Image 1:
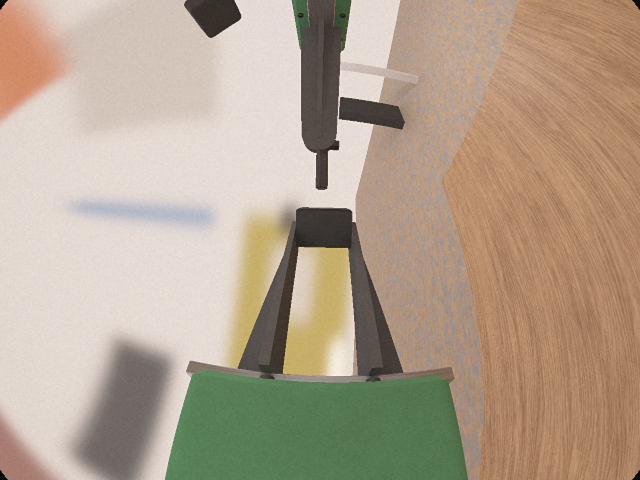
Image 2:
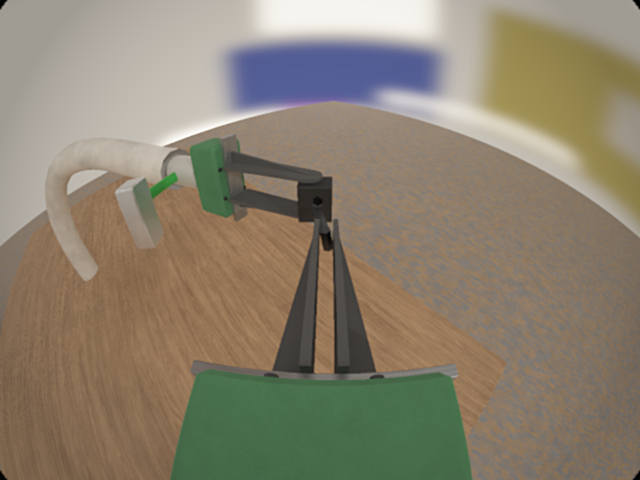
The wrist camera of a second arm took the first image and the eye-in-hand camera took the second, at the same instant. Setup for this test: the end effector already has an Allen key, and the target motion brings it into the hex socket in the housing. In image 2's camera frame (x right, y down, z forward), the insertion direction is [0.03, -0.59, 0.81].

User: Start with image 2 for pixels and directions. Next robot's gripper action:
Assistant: Swing the Allen key's back end 12° to the left, pivoting on its tip. Roll it 9° clockwise, as seen from its back end. Move the Allen key 1 mm toward the viewer. Then slide it straight in.
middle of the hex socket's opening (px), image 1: x=319, y=207
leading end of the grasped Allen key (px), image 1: x=321, y=188
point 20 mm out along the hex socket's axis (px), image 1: x=319, y=178
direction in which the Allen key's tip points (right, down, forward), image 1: [-0.02, 1.00, -0.05]
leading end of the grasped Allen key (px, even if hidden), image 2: x=316, y=211
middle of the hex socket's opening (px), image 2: x=317, y=202
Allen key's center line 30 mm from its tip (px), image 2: x=324, y=232
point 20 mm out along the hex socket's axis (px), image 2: x=316, y=214
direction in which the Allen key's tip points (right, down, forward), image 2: [-0.19, -0.58, 0.80]
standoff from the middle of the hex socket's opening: 13 mm
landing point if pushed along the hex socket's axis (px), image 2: x=317, y=203
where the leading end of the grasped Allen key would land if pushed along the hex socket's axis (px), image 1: x=321, y=207
